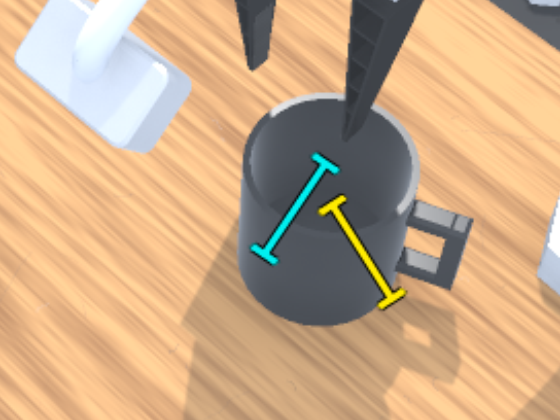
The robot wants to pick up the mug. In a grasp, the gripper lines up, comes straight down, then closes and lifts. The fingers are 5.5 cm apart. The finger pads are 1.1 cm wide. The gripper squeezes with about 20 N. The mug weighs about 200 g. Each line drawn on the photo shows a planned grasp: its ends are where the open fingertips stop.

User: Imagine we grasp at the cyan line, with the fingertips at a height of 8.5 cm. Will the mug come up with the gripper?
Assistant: No.
